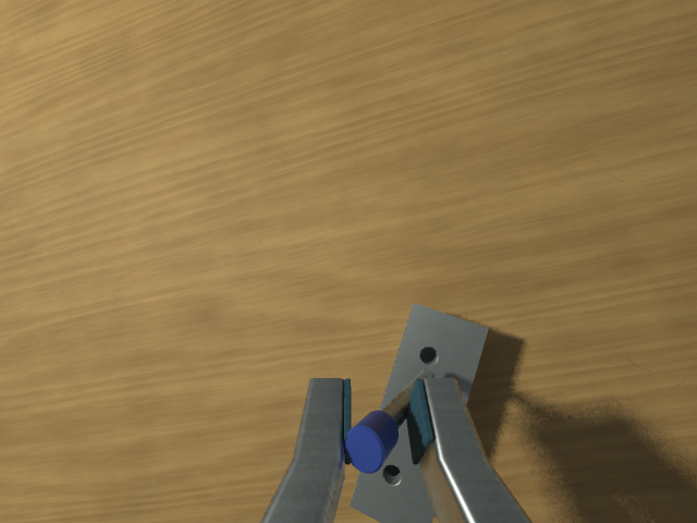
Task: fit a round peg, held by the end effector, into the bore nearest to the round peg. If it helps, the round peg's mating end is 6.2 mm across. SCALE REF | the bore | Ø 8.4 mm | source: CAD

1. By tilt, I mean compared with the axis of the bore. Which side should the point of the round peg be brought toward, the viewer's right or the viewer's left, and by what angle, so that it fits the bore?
The viewer's left, 15°
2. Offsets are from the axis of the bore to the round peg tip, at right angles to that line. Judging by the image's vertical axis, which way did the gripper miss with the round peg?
Down
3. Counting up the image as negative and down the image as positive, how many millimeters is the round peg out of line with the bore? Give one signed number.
+6.8 mm
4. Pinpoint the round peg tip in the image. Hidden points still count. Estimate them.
[427, 375]
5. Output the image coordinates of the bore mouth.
[428, 355]
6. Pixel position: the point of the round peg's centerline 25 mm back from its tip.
[415, 390]
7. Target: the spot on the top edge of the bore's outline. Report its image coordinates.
[428, 347]
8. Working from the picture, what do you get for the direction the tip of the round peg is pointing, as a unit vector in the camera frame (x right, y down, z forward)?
[0.44, 0.14, 0.89]
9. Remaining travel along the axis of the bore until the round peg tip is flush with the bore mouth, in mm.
Hard to tell from nearly end-on: about 2 to 18 mm. A look from the side would help.
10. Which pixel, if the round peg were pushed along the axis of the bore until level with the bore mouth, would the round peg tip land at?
[425, 370]
